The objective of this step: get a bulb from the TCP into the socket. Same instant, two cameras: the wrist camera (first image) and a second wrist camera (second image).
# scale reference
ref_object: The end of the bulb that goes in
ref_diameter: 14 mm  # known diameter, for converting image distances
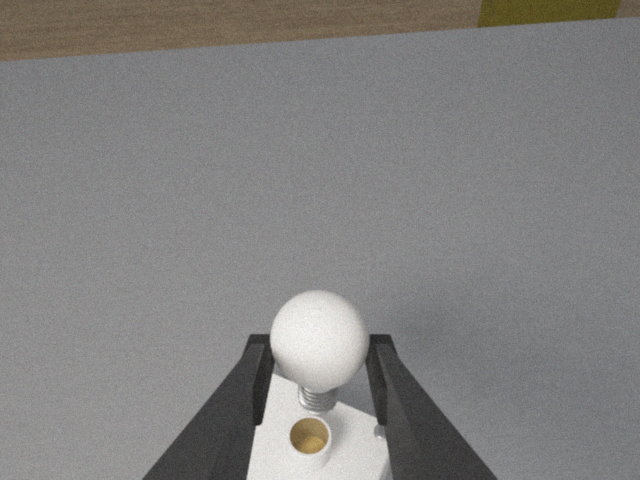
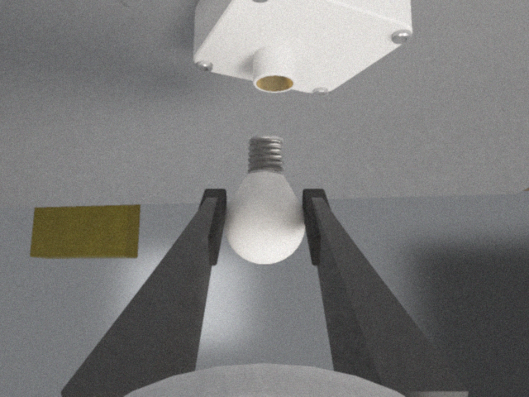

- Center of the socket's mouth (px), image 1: (309, 435)
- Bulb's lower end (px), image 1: (318, 398)
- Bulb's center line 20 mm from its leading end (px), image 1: (319, 362)
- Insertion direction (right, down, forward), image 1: [-0.01, 0.73, 0.68]
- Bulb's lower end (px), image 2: (266, 140)
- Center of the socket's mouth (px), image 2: (274, 83)
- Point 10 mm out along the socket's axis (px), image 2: (274, 108)
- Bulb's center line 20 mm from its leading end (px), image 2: (265, 191)
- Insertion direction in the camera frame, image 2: [0.01, -0.98, 0.19]
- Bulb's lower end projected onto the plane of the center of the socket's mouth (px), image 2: (266, 86)
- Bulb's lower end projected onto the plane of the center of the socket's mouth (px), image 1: (317, 430)

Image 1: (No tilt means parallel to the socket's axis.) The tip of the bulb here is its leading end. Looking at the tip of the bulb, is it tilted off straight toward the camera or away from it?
Toward

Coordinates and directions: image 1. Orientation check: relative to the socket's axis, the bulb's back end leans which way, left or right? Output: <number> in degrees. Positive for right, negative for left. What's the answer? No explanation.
+1

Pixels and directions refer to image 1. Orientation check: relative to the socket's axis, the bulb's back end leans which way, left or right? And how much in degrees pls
1° right

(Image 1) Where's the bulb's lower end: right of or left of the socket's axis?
Right

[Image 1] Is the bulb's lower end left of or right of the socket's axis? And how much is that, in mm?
3.2 mm right
